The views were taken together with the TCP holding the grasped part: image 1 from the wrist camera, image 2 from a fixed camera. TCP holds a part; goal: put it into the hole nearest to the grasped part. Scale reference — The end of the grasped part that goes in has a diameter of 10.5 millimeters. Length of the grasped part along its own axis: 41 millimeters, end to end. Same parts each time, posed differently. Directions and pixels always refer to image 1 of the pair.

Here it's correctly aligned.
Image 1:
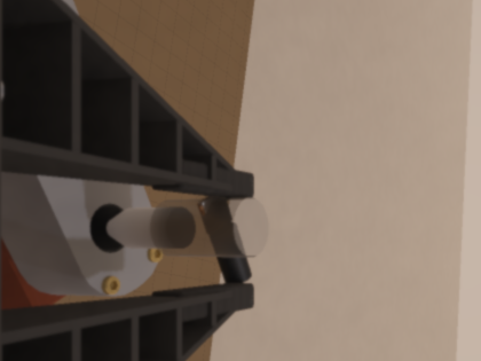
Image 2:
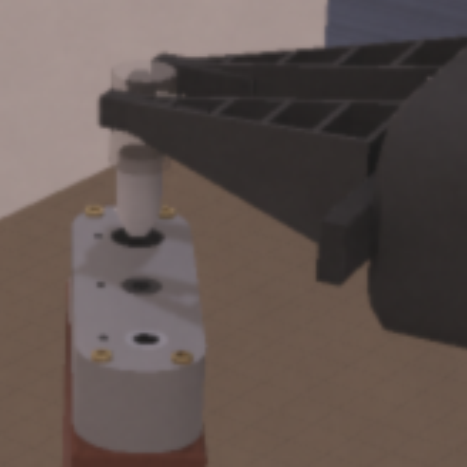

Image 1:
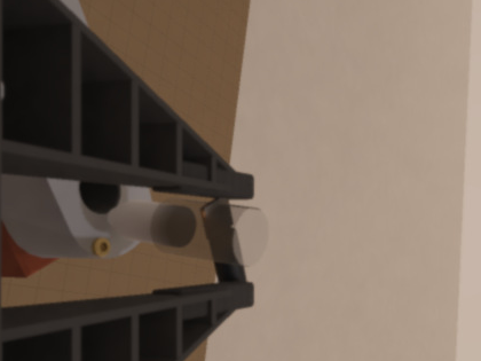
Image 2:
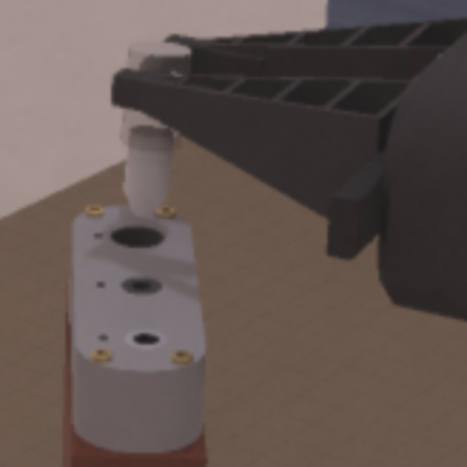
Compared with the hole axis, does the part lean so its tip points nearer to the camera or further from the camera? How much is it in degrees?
1° further

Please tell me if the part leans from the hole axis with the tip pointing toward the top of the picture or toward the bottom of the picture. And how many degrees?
7° up
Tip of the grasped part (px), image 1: (115,217)
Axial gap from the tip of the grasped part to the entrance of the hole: 2.7 mm

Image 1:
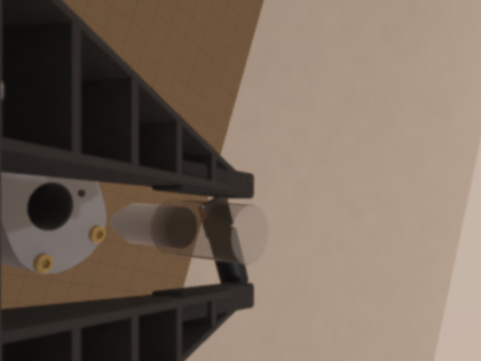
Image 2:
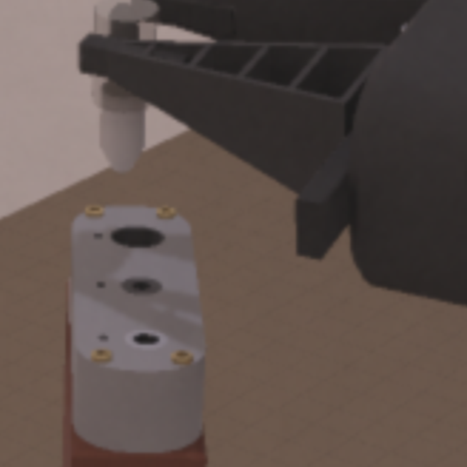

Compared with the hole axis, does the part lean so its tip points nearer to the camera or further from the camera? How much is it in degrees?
2° further

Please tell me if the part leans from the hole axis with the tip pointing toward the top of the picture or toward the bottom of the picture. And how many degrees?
4° down
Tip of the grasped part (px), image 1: (117,221)
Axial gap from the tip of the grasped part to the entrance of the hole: 16.2 mm

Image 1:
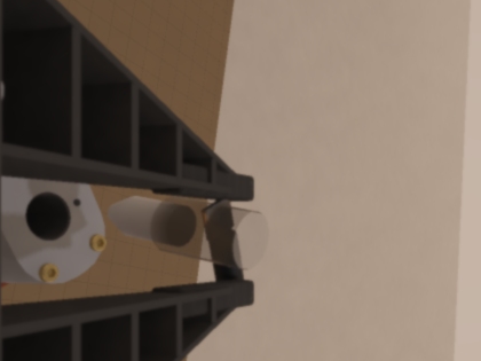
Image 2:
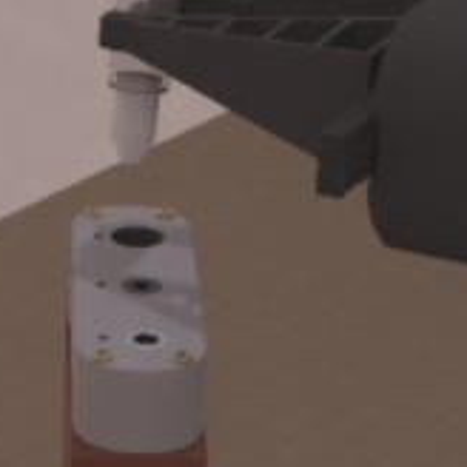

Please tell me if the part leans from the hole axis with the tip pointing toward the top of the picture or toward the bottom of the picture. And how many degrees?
10° up
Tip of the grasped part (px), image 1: (115,212)
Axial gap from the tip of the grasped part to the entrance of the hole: 19.1 mm

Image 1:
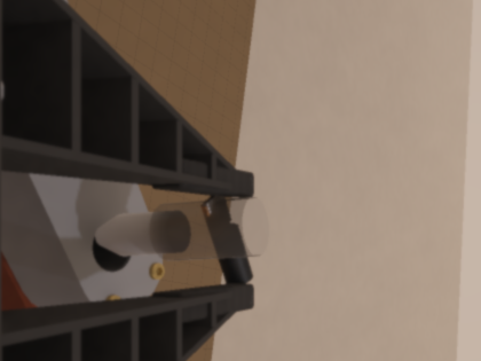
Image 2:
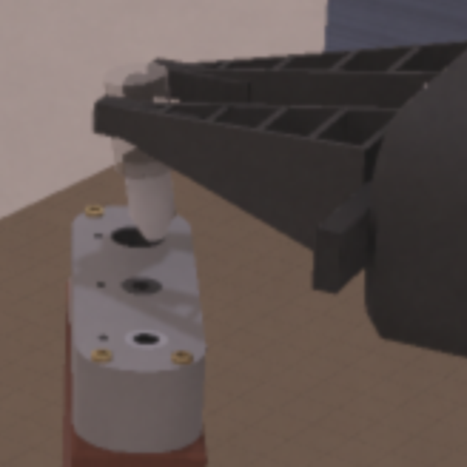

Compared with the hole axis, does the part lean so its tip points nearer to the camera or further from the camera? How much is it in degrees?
8° nearer

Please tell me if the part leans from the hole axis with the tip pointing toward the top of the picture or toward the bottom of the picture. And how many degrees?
3° down
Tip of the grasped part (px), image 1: (102,236)
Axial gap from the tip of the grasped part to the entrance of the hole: 2.5 mm

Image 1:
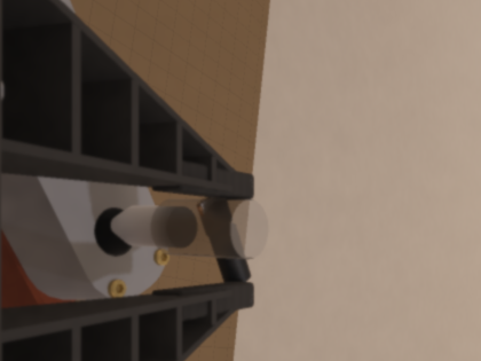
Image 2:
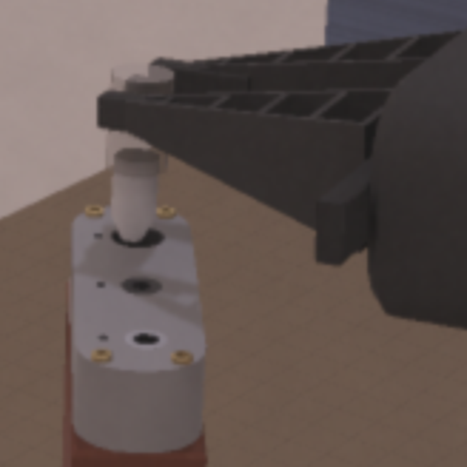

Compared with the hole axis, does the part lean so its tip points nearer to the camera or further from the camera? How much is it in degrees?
0°

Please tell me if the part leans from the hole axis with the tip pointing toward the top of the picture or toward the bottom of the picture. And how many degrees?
3° up
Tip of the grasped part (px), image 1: (118,225)
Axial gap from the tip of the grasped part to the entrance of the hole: 0.3 mm
